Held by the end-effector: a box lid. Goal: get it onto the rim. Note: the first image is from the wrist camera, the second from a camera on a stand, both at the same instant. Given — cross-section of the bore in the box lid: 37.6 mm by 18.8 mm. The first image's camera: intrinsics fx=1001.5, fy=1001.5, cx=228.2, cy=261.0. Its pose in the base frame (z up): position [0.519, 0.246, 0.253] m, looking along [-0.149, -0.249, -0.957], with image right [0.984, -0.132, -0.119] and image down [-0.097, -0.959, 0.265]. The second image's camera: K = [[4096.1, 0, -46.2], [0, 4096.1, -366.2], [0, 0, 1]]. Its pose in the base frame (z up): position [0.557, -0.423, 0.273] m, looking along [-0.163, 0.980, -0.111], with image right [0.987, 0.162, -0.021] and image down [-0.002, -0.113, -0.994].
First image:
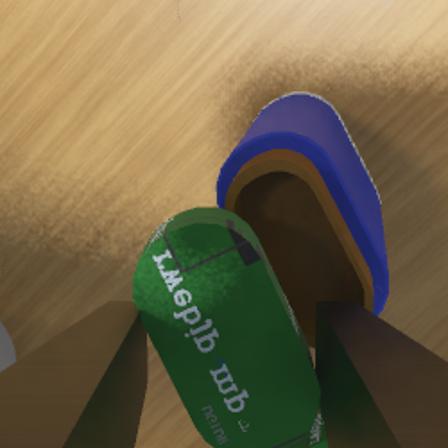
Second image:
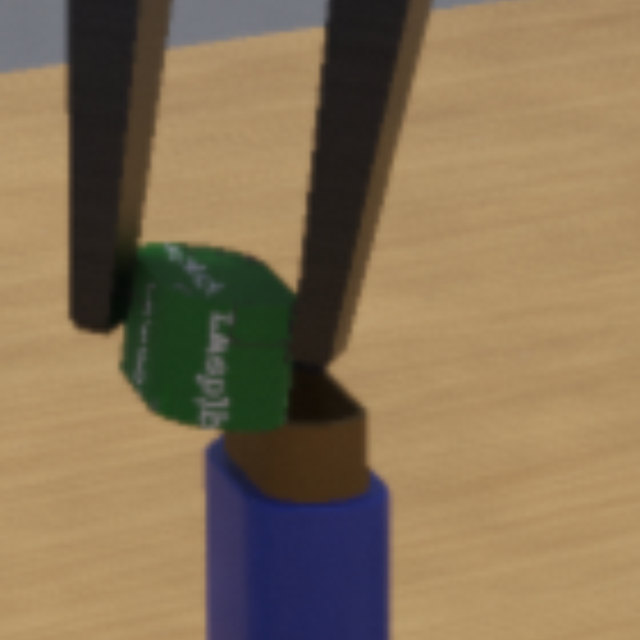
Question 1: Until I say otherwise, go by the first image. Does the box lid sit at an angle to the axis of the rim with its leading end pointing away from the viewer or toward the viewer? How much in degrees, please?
away, 6°

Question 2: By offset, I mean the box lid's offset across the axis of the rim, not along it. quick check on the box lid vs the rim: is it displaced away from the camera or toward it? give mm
away from the camera, 14 mm

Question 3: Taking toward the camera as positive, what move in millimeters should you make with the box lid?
14 mm

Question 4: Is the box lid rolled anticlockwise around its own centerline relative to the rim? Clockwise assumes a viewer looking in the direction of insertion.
no

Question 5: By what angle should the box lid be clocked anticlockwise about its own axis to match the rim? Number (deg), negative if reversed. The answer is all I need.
3

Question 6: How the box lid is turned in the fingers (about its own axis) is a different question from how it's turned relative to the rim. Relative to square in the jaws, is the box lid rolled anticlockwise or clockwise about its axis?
anticlockwise

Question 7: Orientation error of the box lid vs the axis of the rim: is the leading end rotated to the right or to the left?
left

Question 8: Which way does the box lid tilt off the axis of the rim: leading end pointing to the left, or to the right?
left

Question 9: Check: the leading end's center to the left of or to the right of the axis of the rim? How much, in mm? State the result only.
left, 9 mm

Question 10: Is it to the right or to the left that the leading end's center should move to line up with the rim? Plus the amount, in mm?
right, 9 mm
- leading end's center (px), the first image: (227, 314)
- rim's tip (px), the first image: (299, 256)
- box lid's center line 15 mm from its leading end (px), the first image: (227, 336)
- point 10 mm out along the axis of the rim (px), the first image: (296, 271)
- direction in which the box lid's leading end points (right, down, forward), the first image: [0.00, -0.19, 0.98]
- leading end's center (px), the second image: (200, 396)
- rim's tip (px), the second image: (294, 392)
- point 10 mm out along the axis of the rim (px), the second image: (293, 330)
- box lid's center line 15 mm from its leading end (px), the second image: (211, 301)
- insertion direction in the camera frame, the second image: [0.02, 0.99, 0.11]
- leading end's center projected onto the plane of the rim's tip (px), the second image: (200, 407)
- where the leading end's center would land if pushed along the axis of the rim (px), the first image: (228, 311)

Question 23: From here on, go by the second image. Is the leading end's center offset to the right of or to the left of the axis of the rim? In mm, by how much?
left, 15 mm
